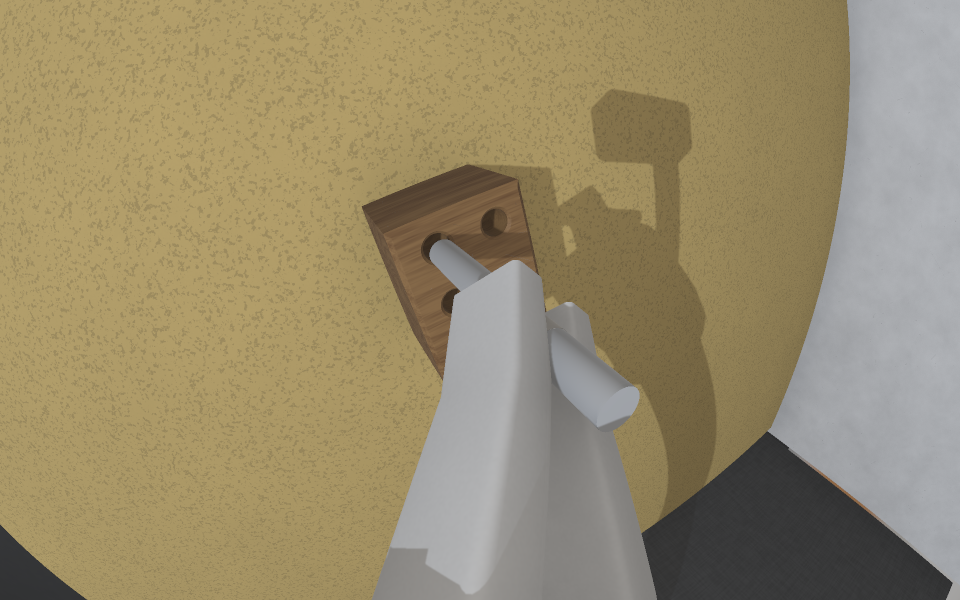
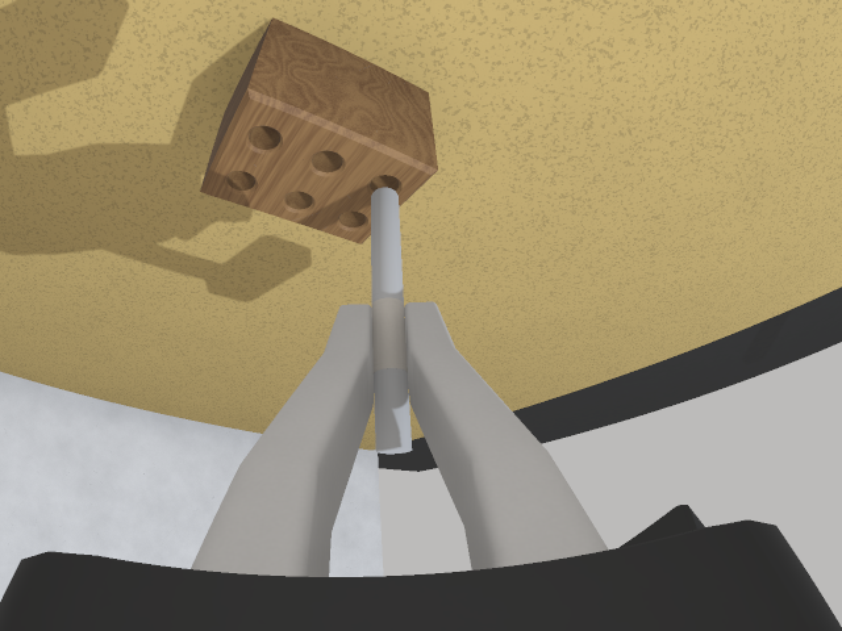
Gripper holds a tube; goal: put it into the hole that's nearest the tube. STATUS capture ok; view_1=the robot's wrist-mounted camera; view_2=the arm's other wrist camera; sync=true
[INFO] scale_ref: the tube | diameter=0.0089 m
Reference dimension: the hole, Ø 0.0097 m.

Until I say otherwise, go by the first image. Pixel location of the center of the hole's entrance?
[438, 248]
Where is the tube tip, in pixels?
[442, 252]
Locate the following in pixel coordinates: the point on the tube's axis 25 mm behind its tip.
[474, 281]
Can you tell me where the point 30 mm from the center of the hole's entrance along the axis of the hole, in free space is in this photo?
[476, 282]
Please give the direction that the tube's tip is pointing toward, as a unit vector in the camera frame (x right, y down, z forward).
[-0.43, -0.40, 0.81]
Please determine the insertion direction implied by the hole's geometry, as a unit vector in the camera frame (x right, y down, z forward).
[-0.43, -0.40, 0.81]
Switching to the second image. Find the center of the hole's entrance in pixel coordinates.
[384, 187]
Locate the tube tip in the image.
[384, 195]
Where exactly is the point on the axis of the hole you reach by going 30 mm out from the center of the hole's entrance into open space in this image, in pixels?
[386, 263]
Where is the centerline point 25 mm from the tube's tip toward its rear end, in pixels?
[386, 259]
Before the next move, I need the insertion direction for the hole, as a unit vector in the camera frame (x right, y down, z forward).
[-0.06, -0.89, 0.45]
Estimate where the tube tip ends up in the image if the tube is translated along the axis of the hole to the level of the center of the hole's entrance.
[384, 187]
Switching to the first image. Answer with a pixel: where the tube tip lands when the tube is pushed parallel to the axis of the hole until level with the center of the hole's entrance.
[438, 248]
